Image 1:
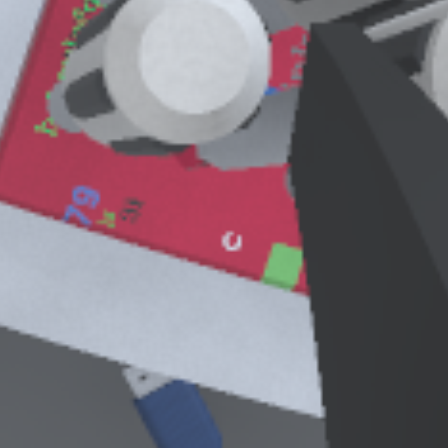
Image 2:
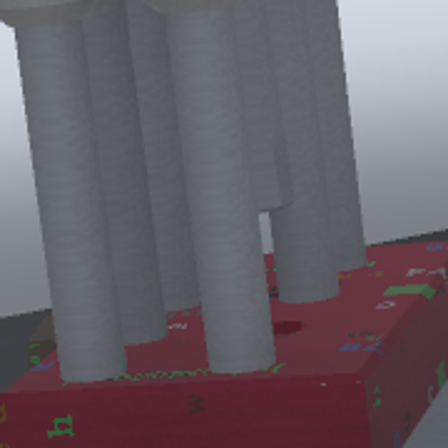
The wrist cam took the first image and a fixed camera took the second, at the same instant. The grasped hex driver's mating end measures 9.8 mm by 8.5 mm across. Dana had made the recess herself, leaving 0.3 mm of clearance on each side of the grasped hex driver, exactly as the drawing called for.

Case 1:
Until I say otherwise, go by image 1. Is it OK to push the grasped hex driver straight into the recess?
Not yet. Turn the grasped hex driver 19.2 deg clockwise, as seen from its rear end. Then slide it straight in.
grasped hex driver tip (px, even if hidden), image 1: (221, 139)
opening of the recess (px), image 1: (195, 142)
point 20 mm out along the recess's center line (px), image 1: (222, 139)
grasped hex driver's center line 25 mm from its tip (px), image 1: (265, 131)
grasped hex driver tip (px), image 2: (263, 209)
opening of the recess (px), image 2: (277, 328)
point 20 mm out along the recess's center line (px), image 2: (262, 201)
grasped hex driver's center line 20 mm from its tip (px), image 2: (244, 79)
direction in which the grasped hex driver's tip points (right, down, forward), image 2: [0.14, 0.98, 0.17]
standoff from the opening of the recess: 18.8 mm
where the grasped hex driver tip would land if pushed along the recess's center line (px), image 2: (277, 328)
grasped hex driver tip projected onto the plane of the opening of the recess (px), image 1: (196, 142)
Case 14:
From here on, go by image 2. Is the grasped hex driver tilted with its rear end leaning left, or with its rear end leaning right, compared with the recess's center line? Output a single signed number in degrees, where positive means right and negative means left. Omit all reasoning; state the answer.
-1.3
